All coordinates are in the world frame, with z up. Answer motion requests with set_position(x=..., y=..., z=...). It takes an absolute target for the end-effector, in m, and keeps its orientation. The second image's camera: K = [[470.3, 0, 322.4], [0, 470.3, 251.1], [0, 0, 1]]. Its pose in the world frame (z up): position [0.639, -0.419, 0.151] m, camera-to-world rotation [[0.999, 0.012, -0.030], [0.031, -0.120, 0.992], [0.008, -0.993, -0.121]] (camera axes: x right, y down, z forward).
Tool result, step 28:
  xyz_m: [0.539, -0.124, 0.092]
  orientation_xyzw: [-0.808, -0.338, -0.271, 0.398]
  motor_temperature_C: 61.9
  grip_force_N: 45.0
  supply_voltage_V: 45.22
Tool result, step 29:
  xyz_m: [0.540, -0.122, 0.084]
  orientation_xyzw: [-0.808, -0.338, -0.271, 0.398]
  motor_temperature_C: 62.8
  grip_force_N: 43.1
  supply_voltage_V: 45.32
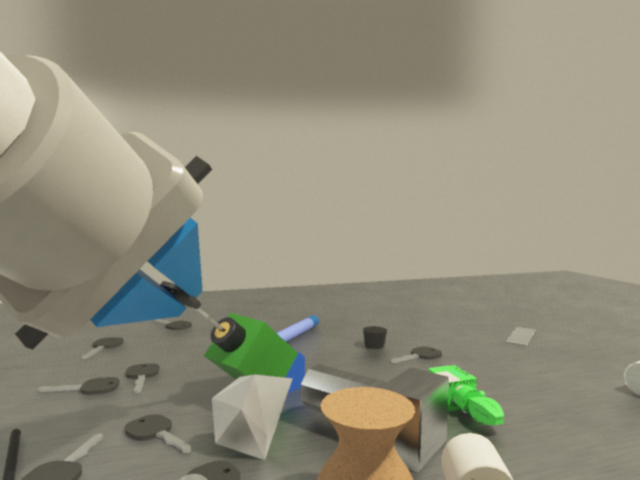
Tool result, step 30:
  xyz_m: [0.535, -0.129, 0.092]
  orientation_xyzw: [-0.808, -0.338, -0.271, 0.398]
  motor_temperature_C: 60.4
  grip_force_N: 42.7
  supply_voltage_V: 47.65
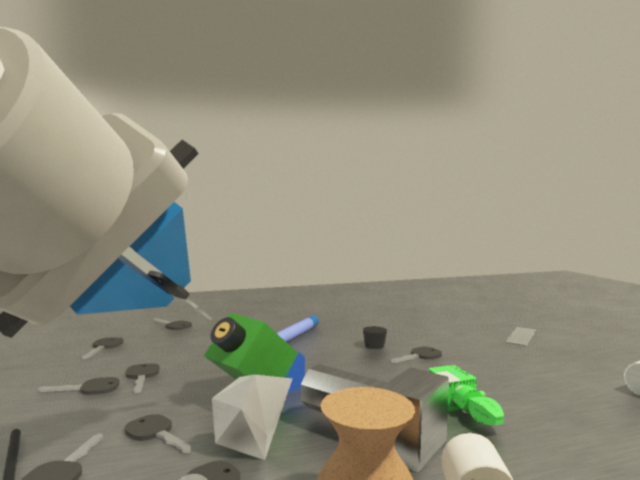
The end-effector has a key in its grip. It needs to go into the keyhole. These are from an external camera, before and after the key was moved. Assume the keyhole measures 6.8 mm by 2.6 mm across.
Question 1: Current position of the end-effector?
[0.535, -0.129, 0.092]
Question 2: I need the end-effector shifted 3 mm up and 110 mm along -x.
set_position(x=0.425, y=-0.129, z=0.095)
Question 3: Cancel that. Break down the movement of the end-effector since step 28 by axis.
[-0.004, -0.005, 0.000]
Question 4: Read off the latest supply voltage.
47.65 V
